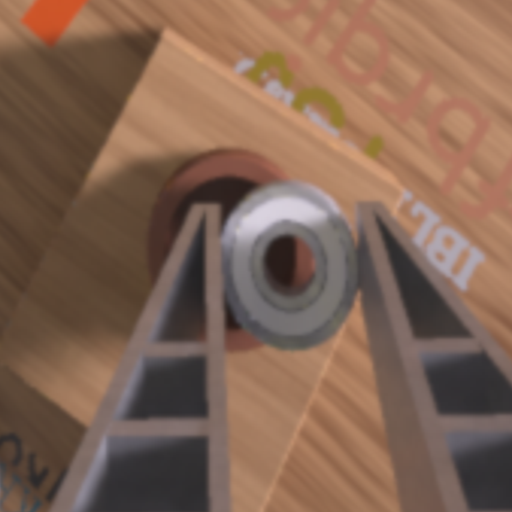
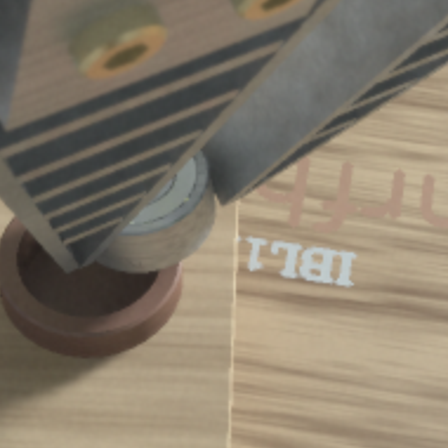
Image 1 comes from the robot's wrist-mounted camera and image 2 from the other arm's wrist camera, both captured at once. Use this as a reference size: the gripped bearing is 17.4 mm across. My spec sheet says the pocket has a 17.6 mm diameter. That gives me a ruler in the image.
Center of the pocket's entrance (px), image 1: (230,251)
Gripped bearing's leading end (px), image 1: (290,256)
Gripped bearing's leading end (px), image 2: (145,215)
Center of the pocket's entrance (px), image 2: (89,255)
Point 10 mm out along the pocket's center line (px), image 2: (85,207)
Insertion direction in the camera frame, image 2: [-0.06, 0.58, 0.81]
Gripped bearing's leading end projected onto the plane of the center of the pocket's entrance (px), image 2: (145,230)
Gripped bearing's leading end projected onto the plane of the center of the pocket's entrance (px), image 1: (288,249)
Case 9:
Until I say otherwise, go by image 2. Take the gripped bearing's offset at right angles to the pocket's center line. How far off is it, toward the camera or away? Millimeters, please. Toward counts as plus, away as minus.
-3.2 mm
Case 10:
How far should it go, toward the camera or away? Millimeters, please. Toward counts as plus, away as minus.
+3.2 mm
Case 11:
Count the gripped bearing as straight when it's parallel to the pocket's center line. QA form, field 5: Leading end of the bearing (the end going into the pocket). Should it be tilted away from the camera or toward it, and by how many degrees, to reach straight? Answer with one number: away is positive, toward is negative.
4°
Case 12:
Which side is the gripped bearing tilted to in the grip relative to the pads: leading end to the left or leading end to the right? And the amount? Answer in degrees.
Hard to tell from this view: probably between 37° left and 19° right. I'd look again from closer, or from another side.
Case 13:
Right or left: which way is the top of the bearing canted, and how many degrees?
Left, 7 degrees
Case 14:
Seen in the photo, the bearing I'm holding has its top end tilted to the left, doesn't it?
Yes
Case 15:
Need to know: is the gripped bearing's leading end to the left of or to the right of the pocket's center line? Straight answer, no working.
Right
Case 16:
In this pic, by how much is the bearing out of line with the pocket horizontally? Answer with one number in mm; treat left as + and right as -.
-7.0 mm
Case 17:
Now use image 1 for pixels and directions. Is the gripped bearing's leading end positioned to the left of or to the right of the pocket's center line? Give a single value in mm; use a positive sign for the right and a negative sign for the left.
7.7
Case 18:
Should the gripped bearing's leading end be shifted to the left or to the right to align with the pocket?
Left
